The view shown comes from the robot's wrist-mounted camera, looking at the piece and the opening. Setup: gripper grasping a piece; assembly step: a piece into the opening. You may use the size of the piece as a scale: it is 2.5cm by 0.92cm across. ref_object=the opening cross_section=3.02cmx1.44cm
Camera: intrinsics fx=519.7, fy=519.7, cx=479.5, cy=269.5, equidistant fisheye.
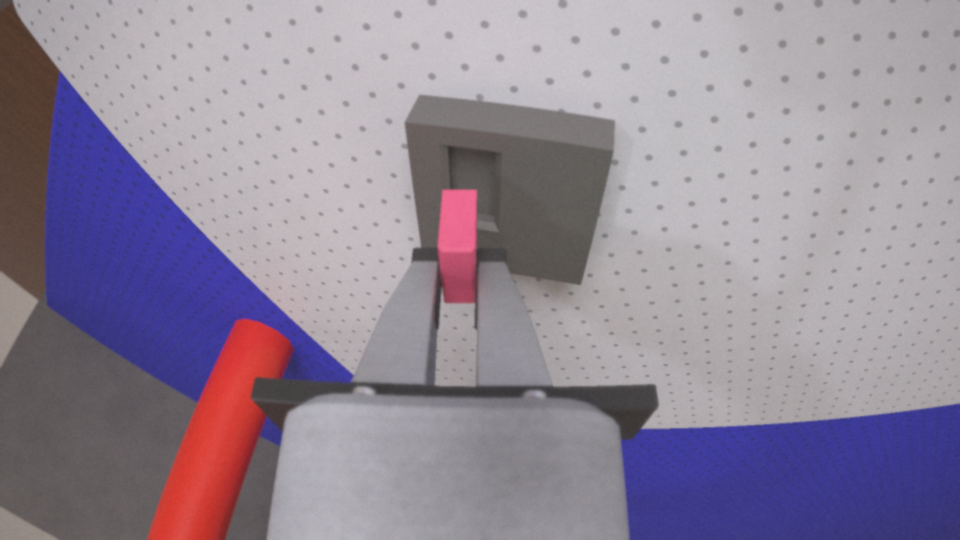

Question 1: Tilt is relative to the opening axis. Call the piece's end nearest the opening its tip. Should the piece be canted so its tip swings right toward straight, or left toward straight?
Right
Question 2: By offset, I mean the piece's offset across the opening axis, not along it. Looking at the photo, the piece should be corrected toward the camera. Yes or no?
No
